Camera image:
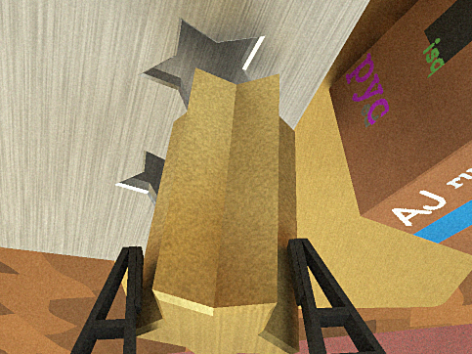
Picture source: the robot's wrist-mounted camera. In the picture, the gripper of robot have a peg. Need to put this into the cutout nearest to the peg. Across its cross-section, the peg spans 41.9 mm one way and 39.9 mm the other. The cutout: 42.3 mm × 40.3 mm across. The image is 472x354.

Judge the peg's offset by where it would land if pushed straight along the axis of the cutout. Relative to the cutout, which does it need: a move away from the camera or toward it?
toward
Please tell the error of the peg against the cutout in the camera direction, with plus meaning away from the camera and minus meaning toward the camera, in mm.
+5.5 mm
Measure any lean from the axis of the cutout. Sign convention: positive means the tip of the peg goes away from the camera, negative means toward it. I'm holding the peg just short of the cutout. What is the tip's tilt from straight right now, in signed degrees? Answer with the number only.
2
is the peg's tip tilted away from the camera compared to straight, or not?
yes
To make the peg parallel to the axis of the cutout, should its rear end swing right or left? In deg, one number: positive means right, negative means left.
7
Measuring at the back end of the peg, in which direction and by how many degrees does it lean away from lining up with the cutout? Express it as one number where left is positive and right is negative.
+7°
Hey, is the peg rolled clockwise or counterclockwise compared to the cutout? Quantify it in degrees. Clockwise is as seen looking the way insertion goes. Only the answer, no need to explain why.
15° counterclockwise
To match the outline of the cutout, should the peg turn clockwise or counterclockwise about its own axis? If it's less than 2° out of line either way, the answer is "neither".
Clockwise
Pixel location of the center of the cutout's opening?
x=207, y=72
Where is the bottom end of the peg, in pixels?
x=234, y=109
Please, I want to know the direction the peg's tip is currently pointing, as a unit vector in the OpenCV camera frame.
[0.11, -0.73, 0.68]
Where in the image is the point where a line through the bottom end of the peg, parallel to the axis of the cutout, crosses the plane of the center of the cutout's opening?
x=233, y=82
